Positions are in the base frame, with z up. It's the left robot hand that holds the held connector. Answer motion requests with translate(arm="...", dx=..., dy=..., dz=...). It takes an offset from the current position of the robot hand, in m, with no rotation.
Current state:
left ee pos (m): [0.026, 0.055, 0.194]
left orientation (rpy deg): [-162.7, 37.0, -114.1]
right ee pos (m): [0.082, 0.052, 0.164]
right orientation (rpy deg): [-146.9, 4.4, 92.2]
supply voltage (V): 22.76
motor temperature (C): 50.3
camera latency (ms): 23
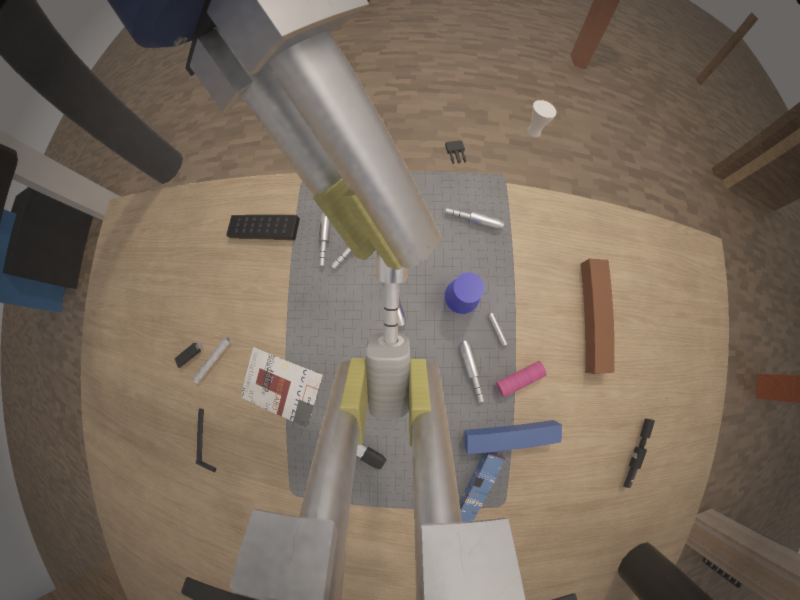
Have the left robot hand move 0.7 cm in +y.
translate(arm="left", dx=0.000, dy=0.007, dz=0.000)
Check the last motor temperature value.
50.3 C
